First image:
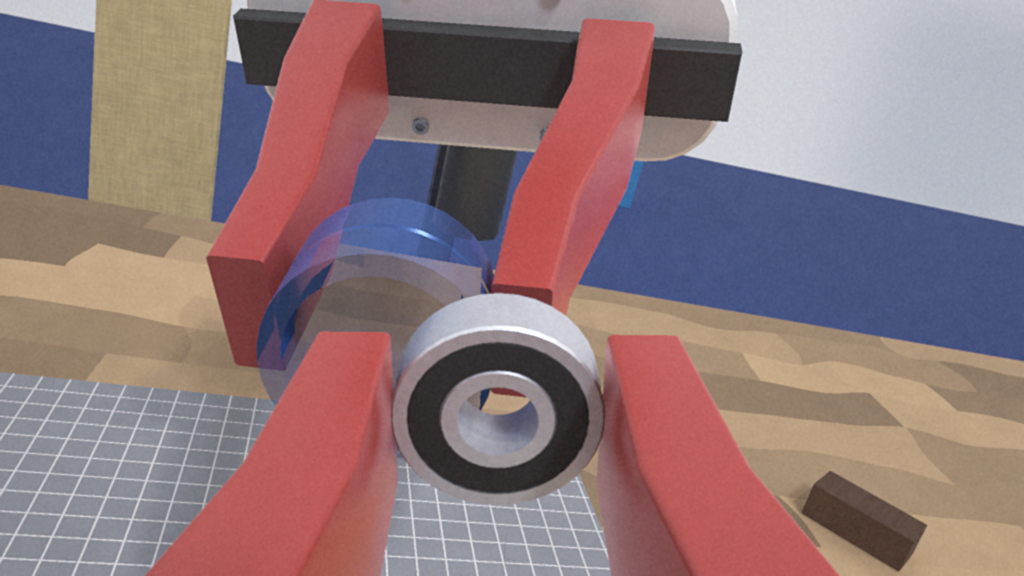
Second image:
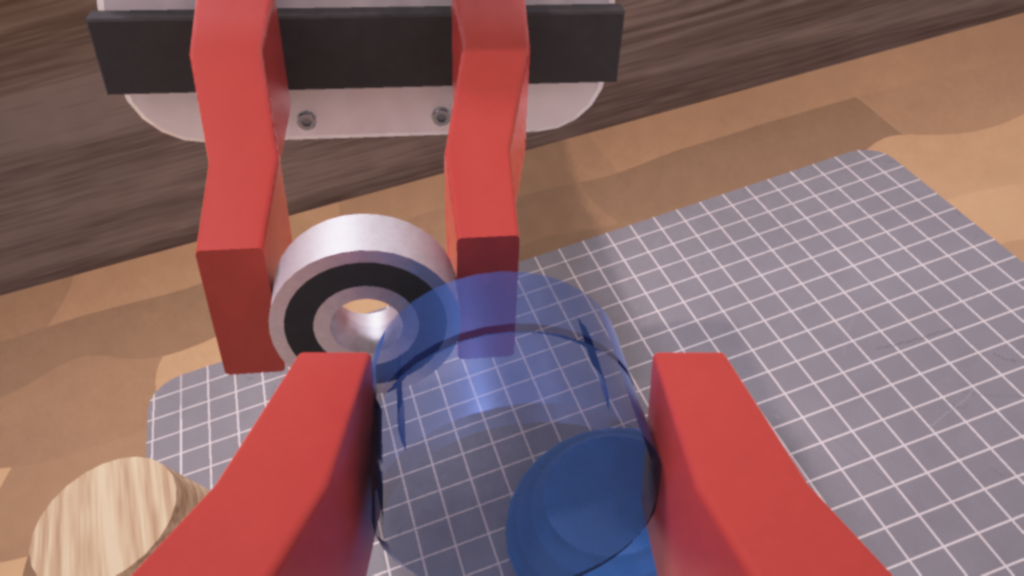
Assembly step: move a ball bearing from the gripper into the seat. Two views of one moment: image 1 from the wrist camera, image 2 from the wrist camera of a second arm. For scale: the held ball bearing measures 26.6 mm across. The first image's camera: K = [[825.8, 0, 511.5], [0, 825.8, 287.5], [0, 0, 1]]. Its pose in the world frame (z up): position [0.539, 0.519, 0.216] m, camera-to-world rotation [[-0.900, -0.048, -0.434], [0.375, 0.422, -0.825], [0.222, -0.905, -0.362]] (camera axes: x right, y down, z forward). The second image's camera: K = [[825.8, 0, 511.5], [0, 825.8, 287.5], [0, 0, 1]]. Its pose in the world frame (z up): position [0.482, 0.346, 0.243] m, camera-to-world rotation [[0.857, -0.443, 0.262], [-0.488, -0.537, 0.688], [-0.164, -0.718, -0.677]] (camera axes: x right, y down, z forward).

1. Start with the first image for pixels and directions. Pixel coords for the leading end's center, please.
(498, 383)
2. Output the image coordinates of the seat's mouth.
(376, 363)
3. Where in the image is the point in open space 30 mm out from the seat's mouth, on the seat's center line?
(338, 502)
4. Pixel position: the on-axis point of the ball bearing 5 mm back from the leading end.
(498, 404)
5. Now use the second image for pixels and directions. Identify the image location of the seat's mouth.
(496, 370)
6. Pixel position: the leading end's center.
(366, 327)
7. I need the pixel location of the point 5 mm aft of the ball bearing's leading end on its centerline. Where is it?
(366, 304)
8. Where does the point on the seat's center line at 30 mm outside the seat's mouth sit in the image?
(475, 244)
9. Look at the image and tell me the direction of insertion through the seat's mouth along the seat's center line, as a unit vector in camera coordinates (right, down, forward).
[0.13, 0.62, -0.78]
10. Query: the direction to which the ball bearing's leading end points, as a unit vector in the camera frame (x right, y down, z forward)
[0.13, 0.62, -0.78]
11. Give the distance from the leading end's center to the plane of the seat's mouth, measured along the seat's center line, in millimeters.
8
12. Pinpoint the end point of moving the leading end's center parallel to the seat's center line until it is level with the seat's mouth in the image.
(366, 368)
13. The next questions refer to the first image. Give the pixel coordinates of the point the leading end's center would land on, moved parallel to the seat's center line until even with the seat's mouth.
(498, 351)
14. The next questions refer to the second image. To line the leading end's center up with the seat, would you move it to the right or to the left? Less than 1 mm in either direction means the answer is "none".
right
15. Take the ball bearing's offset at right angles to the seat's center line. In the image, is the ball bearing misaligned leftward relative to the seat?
Yes
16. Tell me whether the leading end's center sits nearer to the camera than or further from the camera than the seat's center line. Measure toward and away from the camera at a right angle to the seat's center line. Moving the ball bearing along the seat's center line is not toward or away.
nearer
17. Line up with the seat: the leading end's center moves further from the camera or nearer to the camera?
further
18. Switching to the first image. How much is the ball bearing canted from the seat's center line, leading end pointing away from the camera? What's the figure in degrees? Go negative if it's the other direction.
0.0
